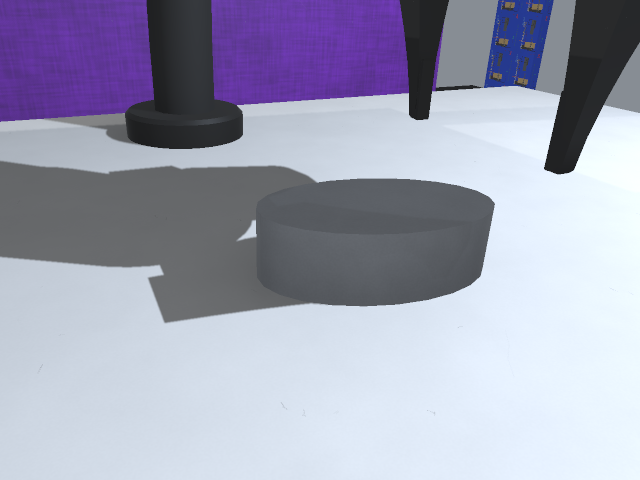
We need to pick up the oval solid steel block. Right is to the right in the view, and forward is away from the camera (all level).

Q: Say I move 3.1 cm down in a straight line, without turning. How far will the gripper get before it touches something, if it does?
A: All the way
